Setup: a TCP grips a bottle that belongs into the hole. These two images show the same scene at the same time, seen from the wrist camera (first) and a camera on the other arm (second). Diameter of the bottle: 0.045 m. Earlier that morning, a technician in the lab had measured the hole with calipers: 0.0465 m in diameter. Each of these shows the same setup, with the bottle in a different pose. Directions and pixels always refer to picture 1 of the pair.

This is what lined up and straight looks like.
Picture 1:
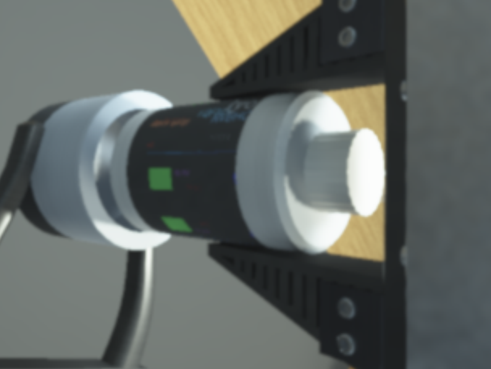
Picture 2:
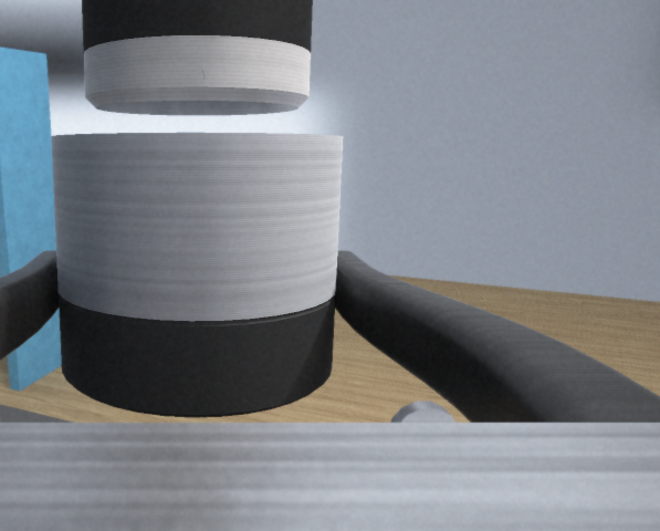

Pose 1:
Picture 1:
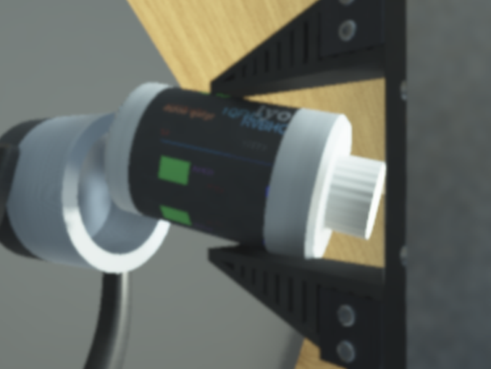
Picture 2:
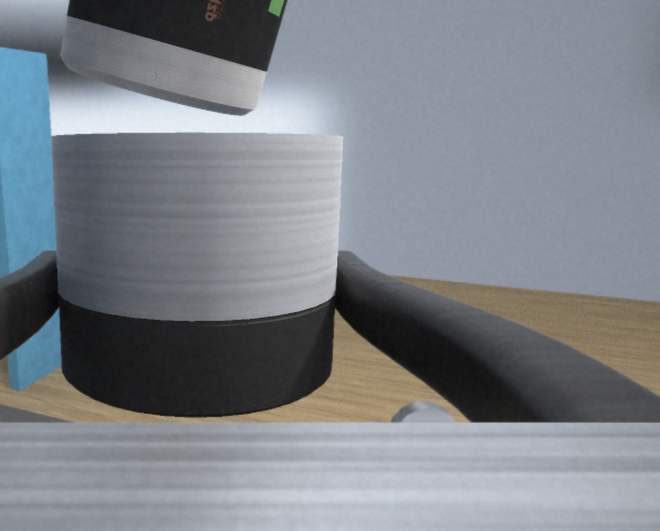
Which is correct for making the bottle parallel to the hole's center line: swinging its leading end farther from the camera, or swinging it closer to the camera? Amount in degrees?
12° farther
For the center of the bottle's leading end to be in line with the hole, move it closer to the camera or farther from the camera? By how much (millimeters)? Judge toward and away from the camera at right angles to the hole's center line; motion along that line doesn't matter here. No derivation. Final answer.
4.9 mm farther
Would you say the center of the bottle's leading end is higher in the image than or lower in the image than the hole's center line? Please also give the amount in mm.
16.1 mm higher
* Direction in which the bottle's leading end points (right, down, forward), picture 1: [-0.90, -0.21, 0.39]
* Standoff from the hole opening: 10.8 mm
